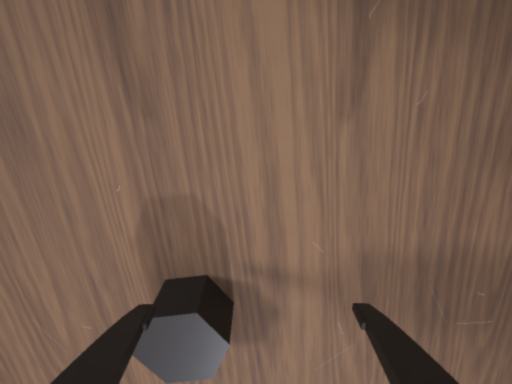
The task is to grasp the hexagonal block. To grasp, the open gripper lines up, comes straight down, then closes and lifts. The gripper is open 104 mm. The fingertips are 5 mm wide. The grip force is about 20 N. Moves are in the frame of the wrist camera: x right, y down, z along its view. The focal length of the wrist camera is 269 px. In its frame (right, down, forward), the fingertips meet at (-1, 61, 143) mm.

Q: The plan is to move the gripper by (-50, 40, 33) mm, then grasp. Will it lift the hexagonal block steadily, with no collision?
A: Yes

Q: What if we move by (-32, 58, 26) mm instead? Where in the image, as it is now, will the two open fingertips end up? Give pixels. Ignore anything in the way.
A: (120, 382) and (286, 381)

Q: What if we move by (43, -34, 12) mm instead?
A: (238, 238) and (418, 238)

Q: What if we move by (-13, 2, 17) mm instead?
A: (145, 297) and (320, 296)

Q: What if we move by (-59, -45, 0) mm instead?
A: (45, 222) and (241, 222)
